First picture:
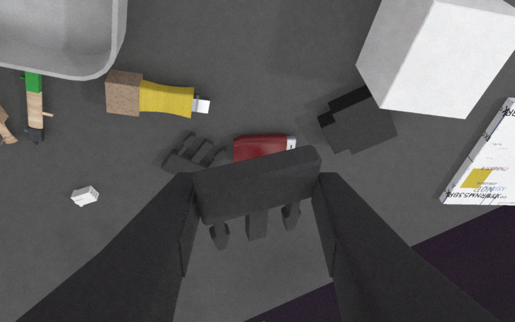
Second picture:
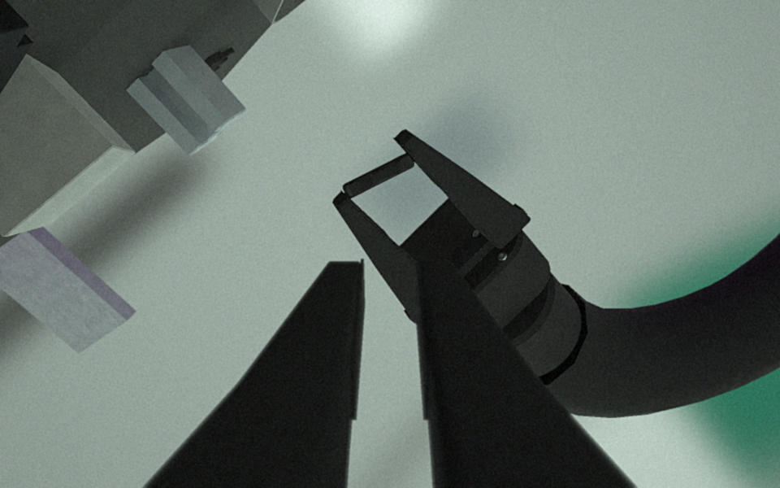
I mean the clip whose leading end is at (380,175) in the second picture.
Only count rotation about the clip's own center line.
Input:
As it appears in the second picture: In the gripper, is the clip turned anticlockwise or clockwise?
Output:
clockwise

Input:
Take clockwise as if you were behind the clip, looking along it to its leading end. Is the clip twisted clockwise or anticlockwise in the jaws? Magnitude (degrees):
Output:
anticlockwise, 18.2°

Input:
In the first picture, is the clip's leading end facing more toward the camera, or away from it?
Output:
away

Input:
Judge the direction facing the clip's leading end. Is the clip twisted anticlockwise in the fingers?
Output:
no

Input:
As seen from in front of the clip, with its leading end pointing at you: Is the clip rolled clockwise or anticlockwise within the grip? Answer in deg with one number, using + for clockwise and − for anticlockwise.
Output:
+18.2
